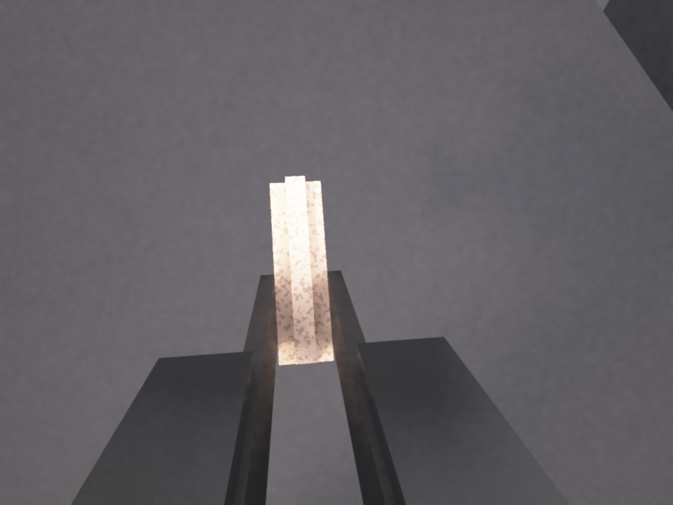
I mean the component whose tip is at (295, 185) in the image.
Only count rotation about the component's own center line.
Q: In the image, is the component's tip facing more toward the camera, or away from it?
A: away
